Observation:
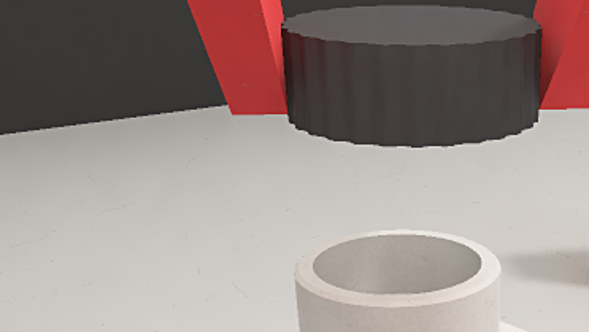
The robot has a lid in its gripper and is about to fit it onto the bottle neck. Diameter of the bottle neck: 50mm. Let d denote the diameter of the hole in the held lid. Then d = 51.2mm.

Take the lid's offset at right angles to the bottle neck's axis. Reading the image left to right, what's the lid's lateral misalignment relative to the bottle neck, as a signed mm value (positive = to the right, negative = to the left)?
+4.9 mm
